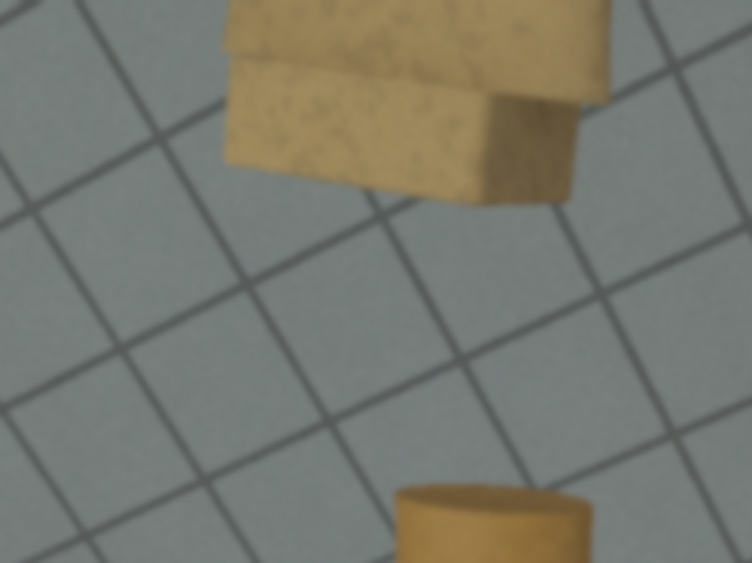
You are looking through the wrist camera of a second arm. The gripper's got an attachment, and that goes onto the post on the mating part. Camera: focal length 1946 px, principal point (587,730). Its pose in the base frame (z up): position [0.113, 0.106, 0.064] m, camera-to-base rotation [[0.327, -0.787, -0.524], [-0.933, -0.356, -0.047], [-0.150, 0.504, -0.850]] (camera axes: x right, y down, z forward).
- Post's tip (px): (493,498)
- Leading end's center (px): (399,184)
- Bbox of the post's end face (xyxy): [395, 483, 593, 515]
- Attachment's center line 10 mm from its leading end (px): (410,54)
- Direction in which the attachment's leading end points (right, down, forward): [-0.12, 0.94, 0.33]
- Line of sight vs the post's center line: 78°
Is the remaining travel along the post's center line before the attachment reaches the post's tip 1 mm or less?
No
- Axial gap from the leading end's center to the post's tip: 26.4 mm
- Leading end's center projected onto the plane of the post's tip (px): (399,502)
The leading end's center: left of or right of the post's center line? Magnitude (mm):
Left, 8.1 mm
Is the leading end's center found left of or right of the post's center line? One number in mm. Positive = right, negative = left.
-8.1
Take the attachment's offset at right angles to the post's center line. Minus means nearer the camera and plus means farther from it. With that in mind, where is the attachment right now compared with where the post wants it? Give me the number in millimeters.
-2.2 mm
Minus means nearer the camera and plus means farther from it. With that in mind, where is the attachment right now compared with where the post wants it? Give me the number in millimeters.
-2.2 mm
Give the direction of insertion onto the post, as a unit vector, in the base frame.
[-0.92, -0.32, 0.20]
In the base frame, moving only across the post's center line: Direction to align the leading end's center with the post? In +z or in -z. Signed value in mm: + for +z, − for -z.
-3.8
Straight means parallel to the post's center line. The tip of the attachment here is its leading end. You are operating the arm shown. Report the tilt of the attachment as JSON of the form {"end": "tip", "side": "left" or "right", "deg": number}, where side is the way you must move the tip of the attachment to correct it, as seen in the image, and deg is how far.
{"end": "tip", "side": "right", "deg": 5}
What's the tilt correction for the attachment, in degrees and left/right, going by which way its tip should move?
5° right
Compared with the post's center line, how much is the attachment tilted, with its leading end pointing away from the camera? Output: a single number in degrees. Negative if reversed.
1
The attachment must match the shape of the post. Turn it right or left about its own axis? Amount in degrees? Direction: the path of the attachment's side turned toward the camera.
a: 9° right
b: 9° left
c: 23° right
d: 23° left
a
